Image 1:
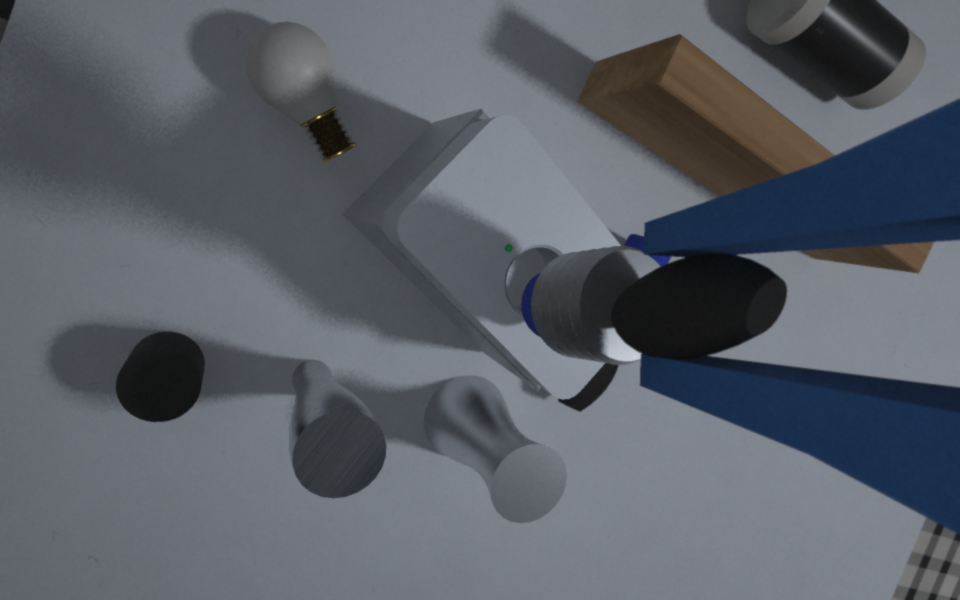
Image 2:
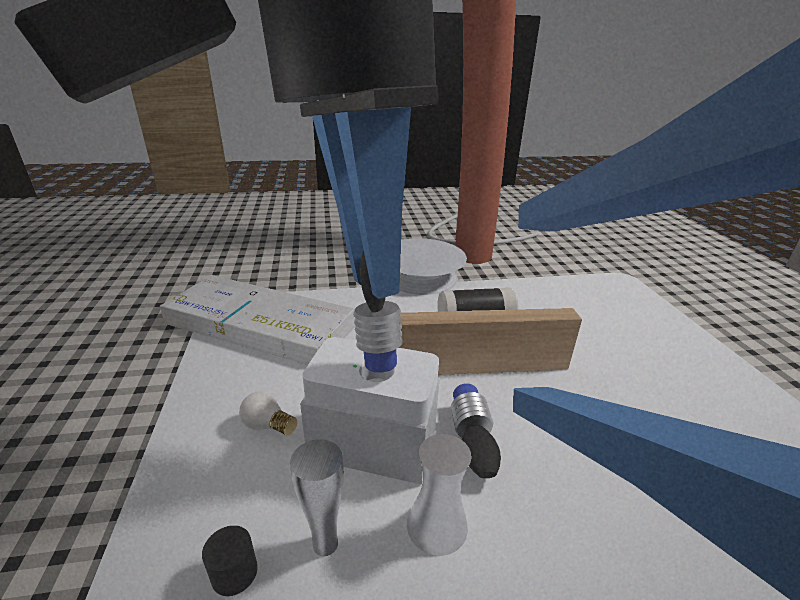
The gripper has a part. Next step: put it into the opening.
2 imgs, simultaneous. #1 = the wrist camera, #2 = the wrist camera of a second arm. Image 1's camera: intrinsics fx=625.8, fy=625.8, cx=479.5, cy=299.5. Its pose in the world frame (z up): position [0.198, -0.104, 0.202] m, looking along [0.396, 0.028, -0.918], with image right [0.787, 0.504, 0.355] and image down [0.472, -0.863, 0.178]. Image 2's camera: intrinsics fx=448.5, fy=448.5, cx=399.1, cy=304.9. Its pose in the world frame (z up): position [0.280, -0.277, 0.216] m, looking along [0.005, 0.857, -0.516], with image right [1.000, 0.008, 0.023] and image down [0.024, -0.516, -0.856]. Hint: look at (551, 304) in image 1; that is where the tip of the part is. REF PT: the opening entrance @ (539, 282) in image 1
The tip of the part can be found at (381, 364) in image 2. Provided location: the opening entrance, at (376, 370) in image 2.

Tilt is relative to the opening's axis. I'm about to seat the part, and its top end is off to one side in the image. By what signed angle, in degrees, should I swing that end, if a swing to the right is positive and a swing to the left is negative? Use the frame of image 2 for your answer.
4°

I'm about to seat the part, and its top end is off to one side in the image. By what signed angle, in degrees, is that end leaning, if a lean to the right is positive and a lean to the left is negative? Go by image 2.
-4°

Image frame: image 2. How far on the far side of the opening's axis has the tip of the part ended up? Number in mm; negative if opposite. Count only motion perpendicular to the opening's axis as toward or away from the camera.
-4.0

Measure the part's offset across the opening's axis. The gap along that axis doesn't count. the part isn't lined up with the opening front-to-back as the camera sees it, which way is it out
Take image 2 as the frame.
forward, toward the camera

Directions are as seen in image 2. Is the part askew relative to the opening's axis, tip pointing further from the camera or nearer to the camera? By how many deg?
10° nearer

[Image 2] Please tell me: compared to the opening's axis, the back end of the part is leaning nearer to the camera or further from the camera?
Further

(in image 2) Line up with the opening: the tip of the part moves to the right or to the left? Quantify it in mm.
2.2 mm left

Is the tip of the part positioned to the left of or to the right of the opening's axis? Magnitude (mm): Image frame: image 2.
2.2 mm right
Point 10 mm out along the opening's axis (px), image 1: (557, 288)
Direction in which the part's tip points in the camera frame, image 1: [-0.37, 0.00, 0.93]
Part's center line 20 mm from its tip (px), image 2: (378, 329)
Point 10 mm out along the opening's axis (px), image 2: (376, 355)
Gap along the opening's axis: 6.9 mm
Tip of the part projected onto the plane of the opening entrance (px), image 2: (381, 375)
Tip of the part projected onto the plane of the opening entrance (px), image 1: (538, 299)
